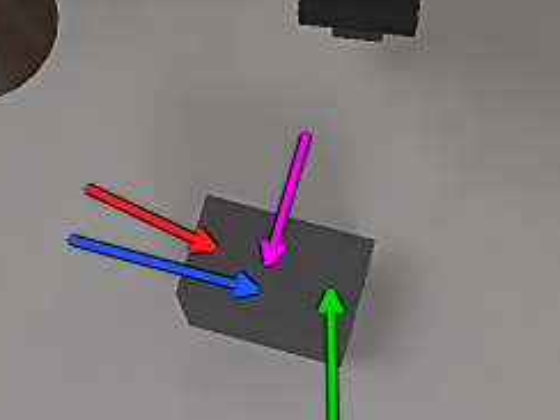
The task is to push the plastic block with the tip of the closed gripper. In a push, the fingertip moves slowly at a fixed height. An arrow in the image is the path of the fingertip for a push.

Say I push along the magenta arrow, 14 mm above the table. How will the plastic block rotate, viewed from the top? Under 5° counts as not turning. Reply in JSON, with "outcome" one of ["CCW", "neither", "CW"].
{"outcome": "CCW"}
